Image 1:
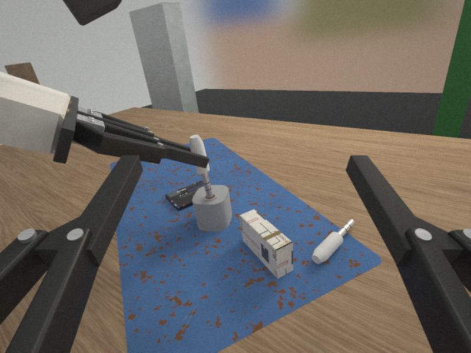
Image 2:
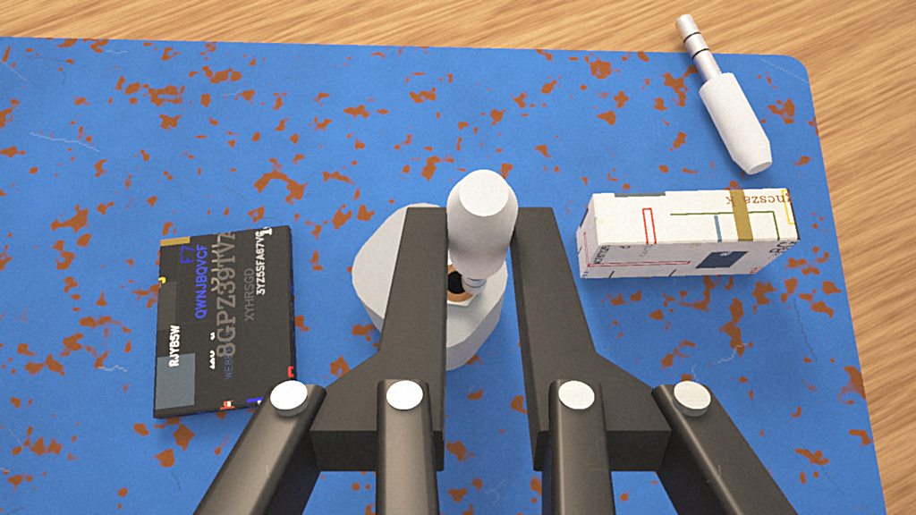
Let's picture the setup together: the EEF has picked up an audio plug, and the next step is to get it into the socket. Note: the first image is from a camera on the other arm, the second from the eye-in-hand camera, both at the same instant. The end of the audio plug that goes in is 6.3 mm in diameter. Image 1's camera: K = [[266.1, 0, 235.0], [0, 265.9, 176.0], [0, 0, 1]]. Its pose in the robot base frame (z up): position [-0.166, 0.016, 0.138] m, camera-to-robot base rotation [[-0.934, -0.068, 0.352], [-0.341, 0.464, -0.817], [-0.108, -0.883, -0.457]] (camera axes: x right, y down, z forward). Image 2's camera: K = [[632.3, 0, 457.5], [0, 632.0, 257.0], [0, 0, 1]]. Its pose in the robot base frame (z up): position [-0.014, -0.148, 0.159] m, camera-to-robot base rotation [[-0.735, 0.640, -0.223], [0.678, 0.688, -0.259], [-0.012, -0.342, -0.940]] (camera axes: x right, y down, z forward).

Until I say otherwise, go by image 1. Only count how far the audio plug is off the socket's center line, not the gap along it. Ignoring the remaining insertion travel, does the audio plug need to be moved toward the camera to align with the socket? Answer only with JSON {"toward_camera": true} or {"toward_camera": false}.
{"toward_camera": false}
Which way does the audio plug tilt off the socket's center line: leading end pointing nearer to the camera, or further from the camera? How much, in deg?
2° further
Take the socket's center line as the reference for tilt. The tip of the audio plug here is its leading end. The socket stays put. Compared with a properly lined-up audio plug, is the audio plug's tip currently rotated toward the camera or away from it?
The tip is rotated 2° away from the camera.
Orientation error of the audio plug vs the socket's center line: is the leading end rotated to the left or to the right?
Right
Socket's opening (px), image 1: (210, 196)
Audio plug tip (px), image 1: (210, 196)
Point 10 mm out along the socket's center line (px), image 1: (208, 188)
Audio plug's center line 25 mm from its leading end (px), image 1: (204, 175)
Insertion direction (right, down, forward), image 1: [0.11, 0.88, 0.46]
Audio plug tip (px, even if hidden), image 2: (474, 283)
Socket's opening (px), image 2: (457, 282)
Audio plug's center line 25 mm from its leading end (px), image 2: (476, 257)
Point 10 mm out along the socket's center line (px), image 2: (456, 270)
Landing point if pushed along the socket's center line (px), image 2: (474, 286)
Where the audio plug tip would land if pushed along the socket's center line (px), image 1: (210, 198)
